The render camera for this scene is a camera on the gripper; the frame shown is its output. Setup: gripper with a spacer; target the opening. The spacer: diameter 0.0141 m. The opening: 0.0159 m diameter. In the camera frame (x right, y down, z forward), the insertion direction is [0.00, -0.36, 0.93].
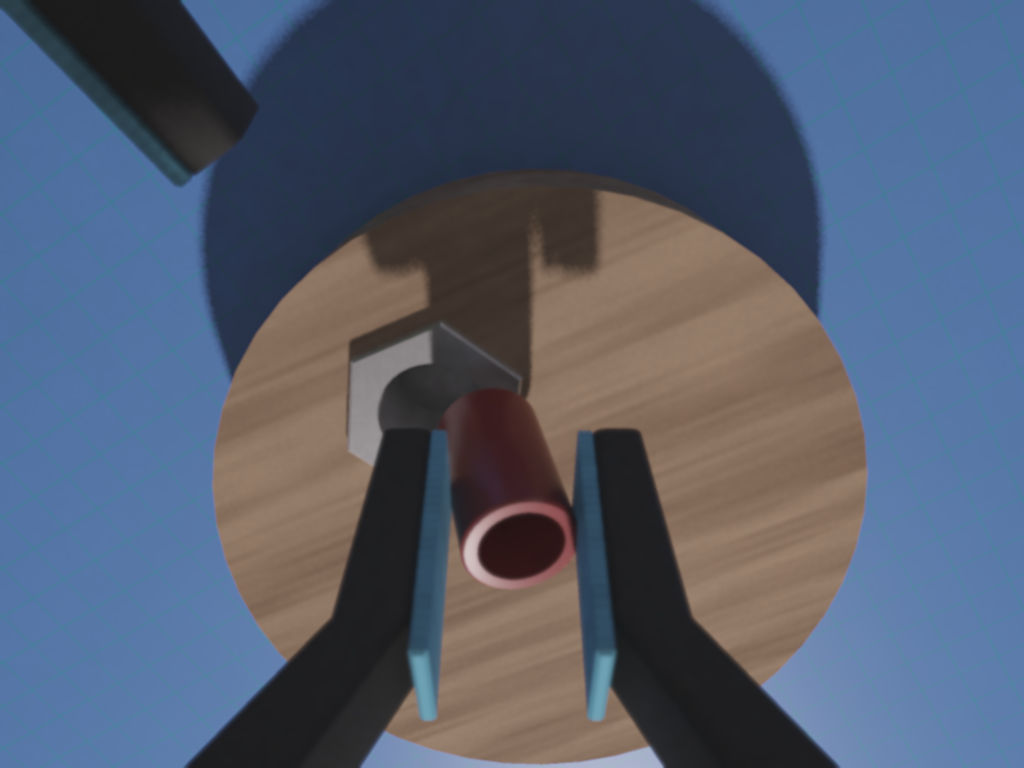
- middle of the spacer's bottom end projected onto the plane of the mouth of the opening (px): [488, 420]
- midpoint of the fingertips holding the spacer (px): [512, 467]
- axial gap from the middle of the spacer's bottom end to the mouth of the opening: 4 mm
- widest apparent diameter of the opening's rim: 111 px
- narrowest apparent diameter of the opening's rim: 101 px
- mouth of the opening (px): [432, 415]
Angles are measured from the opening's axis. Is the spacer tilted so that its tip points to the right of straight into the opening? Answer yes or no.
no
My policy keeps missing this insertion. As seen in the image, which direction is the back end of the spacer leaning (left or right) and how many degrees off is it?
Right, 12.7 degrees
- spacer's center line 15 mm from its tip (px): [508, 500]
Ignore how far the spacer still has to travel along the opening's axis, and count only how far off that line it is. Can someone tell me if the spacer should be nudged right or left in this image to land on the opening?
It should be nudged left.
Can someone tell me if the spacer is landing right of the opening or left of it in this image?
It's landing right of it.
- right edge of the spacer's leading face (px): [536, 432]
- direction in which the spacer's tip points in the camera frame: [-0.19, -0.52, 0.83]
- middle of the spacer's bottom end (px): [488, 431]
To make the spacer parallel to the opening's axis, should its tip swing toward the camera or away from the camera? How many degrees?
away, 9.4°
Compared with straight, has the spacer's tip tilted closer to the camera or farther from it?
Closer to the camera.
